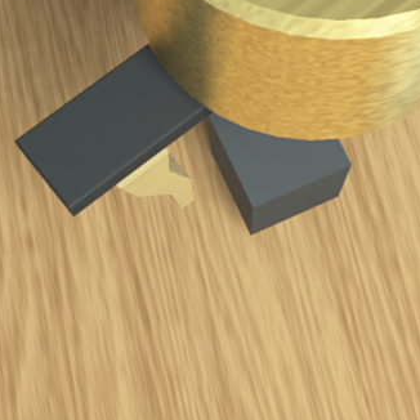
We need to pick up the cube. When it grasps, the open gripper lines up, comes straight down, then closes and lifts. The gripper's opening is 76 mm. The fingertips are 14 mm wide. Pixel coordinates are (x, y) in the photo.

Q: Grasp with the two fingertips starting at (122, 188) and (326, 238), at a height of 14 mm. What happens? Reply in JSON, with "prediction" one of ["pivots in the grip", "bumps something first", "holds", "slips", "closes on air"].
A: {"prediction": "slips"}
